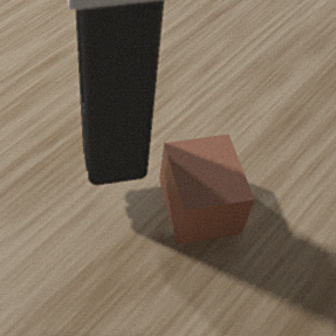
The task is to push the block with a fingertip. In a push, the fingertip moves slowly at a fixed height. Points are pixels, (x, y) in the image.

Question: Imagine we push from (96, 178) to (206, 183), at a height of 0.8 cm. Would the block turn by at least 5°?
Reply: Yes
